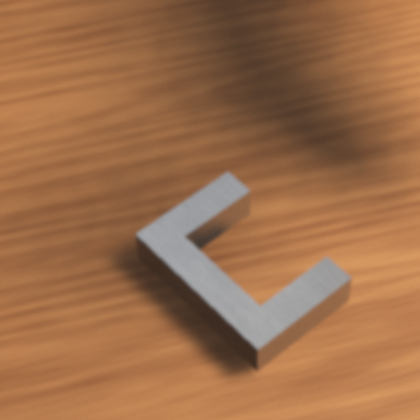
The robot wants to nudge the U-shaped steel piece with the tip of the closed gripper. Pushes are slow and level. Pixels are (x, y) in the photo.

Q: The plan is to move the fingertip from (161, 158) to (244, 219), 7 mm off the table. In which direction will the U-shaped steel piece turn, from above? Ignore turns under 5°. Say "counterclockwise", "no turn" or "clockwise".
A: clockwise
